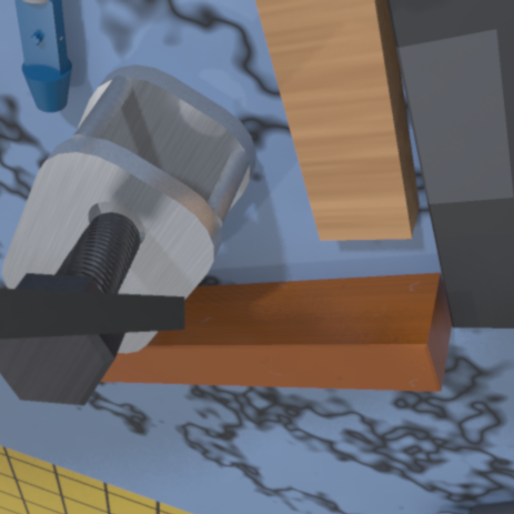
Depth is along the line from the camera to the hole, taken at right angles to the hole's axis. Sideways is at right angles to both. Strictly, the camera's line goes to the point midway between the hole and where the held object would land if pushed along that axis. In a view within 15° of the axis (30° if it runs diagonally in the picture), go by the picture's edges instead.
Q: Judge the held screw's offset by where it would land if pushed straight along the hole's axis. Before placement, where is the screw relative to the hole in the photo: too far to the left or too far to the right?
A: It's too far to the right.

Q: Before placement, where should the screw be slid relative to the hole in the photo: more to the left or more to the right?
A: It should be slid more to the left.

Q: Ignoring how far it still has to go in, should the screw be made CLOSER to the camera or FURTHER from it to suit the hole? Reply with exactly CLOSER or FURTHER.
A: FURTHER

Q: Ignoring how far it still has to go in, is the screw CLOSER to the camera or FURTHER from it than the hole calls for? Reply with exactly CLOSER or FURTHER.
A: CLOSER

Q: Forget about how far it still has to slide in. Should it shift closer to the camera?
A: No

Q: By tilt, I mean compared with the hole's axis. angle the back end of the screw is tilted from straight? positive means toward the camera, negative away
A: +25.5°

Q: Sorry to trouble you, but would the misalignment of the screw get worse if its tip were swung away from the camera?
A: Yes

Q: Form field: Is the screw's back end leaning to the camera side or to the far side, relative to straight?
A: The back end leans 25.5° to the camera side.
